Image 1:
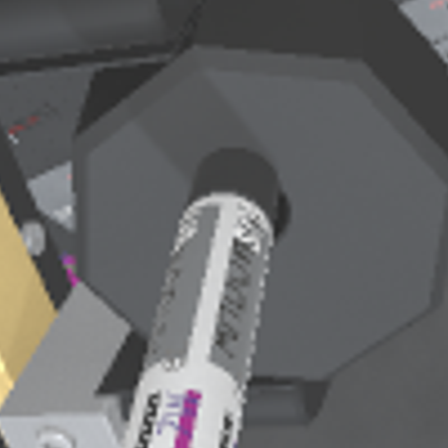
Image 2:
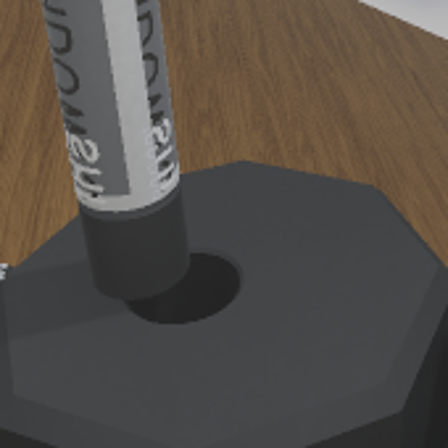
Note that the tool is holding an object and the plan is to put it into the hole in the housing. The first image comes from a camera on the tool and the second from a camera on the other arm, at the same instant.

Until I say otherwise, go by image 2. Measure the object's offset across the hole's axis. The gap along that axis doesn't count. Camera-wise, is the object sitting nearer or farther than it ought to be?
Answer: farther
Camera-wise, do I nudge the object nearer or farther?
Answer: nearer
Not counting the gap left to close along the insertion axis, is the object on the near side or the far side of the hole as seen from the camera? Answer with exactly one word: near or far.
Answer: far
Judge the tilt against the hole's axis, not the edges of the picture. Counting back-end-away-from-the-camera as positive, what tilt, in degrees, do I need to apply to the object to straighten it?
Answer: 2.5 degrees
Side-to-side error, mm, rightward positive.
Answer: -3.9 mm
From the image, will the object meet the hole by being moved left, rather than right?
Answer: No
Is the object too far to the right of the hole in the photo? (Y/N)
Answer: N
